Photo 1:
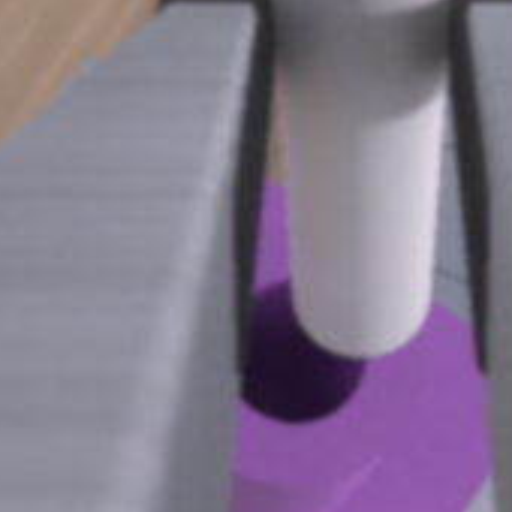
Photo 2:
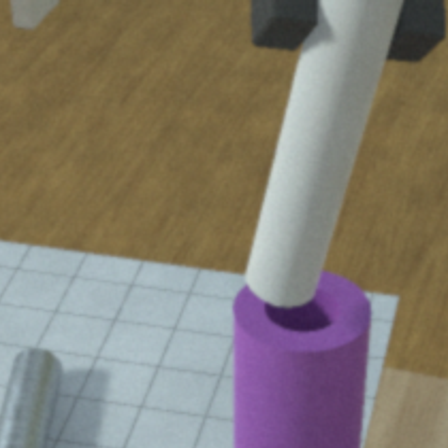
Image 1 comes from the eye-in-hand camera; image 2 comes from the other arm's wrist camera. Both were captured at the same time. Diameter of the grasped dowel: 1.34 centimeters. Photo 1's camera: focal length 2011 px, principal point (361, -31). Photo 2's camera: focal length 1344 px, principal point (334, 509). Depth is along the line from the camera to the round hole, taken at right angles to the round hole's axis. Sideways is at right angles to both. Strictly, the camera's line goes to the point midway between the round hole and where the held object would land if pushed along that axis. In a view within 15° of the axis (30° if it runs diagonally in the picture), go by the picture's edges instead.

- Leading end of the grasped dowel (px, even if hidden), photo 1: (361, 299)
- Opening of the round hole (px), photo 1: (294, 350)
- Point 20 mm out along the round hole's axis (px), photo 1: (324, 297)
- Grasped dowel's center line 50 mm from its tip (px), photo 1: (361, 49)
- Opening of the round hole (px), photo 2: (302, 308)
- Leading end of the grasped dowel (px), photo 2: (279, 288)
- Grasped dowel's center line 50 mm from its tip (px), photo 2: (342, 56)
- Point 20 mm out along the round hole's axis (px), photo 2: (305, 221)
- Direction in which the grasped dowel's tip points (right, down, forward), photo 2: [-0.24, 0.63, 0.74]
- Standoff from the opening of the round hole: 7.9 mm
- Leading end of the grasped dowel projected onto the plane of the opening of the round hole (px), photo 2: (278, 322)
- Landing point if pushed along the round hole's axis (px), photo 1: (348, 319)
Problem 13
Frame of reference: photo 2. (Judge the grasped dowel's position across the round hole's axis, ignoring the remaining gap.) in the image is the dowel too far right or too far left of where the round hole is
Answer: too far left
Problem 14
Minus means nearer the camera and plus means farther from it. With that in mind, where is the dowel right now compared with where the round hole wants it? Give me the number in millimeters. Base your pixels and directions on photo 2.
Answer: -4.6 mm
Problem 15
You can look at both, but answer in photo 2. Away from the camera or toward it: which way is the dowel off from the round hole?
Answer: toward
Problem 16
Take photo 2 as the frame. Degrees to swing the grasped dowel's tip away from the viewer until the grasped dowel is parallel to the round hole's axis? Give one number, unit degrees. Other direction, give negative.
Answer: -5
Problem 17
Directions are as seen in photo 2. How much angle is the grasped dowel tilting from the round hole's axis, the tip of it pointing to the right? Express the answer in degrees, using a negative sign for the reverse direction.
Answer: -11
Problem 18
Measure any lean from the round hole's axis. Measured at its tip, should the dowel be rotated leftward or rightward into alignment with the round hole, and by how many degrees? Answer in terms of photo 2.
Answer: Rightward, 11°
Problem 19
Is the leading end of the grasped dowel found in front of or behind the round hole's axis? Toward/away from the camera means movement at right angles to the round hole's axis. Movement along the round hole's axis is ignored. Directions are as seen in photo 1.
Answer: Behind
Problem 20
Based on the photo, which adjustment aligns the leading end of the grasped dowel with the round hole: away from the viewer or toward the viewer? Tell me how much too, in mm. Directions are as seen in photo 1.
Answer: Toward, 5.7 mm
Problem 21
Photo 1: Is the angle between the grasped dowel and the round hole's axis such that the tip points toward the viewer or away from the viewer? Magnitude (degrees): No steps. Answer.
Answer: Toward, 1°
